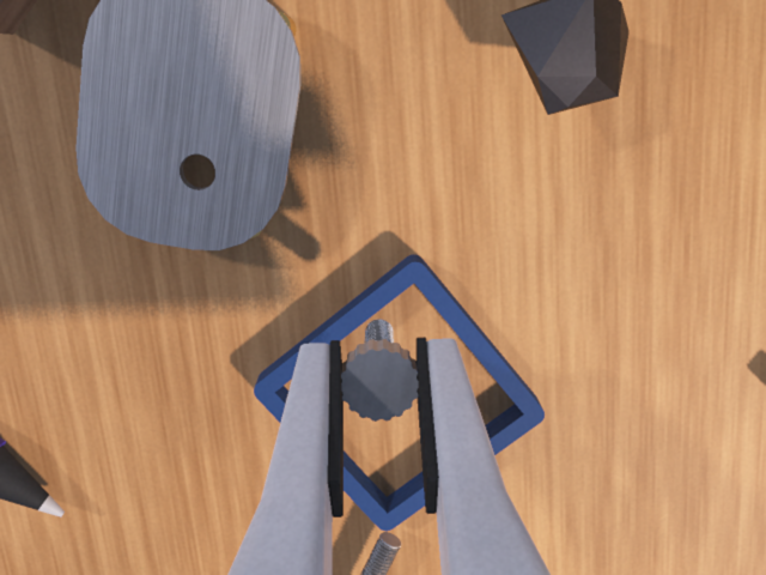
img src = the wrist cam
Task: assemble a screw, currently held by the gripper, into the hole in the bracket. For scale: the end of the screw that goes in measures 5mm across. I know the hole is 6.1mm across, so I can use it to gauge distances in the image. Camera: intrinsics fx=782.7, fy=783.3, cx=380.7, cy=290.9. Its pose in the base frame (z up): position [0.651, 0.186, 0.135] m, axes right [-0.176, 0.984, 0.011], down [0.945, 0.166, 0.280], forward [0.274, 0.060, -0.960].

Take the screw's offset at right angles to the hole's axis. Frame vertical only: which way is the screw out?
Toward the bottom
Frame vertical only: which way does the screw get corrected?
Toward the top
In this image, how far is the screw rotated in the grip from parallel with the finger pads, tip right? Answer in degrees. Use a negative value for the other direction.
0.6
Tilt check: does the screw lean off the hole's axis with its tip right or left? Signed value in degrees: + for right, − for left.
0.2
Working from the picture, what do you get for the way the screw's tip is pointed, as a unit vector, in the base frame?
[-0.04, 0.00, -1.00]
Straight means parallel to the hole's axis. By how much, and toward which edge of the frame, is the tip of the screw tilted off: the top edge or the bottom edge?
2.4° toward the top edge
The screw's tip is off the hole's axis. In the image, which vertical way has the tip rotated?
Up
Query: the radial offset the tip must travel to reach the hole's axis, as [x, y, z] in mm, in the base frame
[-21.7, -35.1, 0.0]
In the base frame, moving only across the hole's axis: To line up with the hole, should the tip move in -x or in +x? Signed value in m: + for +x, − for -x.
-0.0217
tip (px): (379,331)
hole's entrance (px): (197,172)
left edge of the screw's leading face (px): (365,331)
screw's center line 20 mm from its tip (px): (379,380)
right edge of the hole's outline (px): (215,172)
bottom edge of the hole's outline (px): (198,190)
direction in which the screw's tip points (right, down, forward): [-0.01, -0.32, 0.95]
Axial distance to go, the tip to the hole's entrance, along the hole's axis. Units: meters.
Hard to tell when looking along the axis: about 0.0000 to 0.0070 m. A look from the side would help.
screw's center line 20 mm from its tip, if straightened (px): (380,375)
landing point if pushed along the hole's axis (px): (378,325)
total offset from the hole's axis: 0.0413 m
